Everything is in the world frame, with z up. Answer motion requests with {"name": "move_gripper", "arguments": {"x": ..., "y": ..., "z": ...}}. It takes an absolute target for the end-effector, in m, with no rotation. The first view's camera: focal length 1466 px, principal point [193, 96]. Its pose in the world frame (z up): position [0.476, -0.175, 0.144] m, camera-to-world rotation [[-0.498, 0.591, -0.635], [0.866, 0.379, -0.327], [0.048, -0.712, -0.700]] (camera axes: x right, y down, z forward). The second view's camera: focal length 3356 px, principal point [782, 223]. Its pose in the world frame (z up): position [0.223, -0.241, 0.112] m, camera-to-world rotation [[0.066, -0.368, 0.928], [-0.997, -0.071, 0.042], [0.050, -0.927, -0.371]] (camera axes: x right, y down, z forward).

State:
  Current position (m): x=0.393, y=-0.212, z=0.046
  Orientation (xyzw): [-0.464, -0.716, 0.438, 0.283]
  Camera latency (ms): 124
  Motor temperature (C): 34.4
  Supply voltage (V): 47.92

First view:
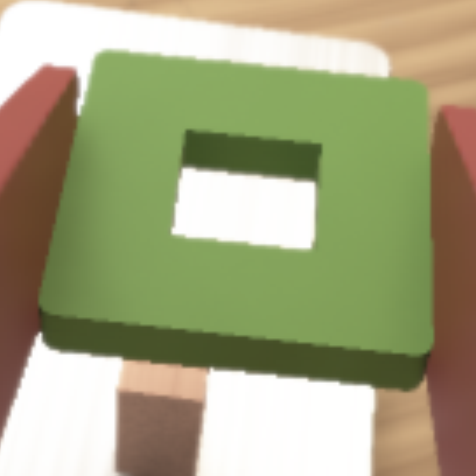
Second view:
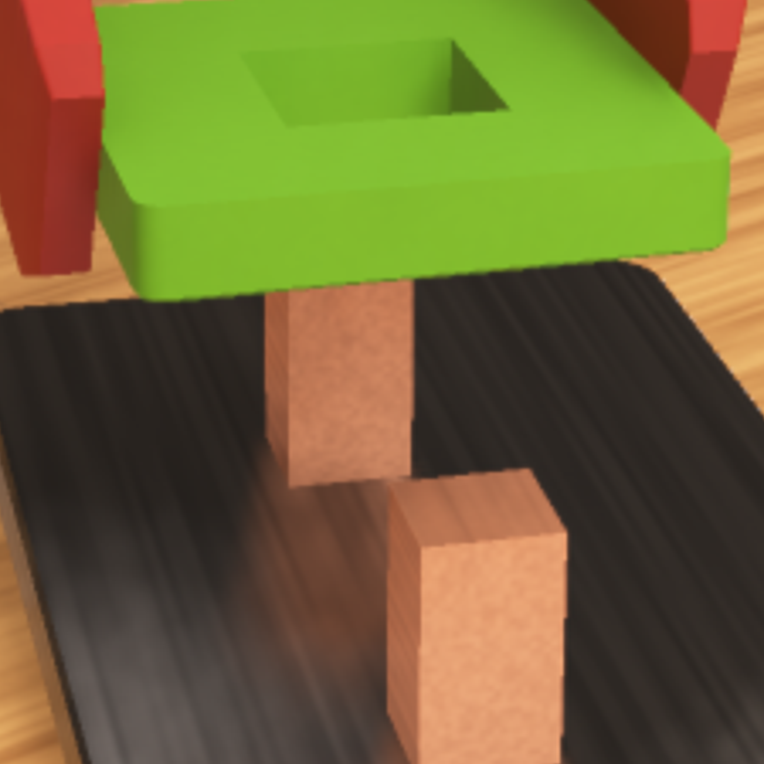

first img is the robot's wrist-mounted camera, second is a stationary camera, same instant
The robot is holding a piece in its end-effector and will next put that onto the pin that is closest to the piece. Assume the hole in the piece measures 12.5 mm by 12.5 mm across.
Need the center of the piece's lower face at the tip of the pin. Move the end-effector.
{"name": "move_gripper", "arguments": {"x": 0.395, "y": -0.218, "z": 0.024}}
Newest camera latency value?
124 ms
